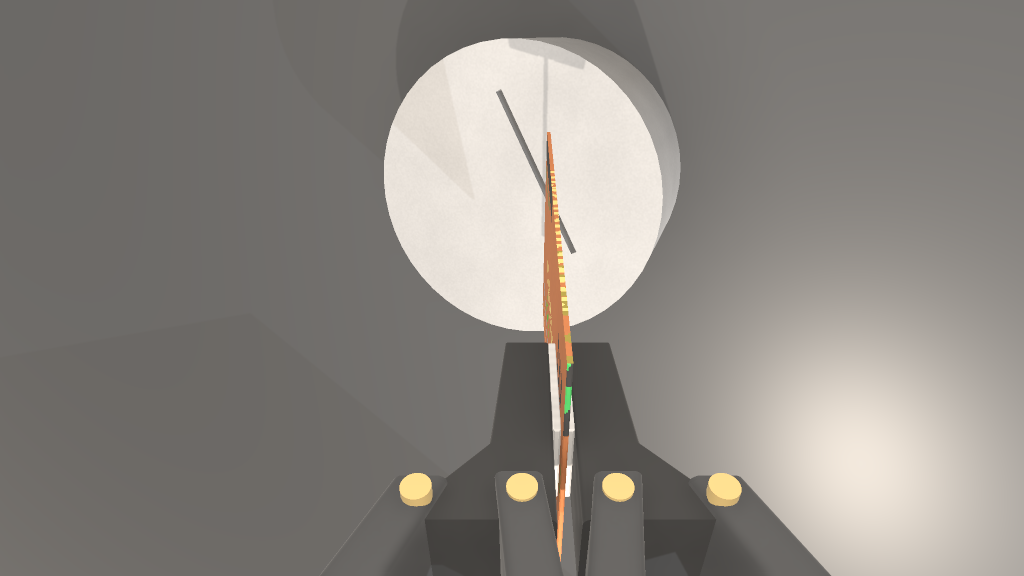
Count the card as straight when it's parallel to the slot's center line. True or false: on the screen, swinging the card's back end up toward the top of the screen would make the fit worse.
False
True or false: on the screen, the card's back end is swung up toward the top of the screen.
False
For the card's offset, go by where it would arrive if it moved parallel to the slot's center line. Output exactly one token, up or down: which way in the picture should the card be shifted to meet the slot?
up
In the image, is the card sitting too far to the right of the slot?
Yes
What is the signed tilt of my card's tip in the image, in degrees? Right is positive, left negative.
-19.0°
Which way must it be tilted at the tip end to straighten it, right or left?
right
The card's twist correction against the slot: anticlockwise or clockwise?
The twist correction is anticlockwise.
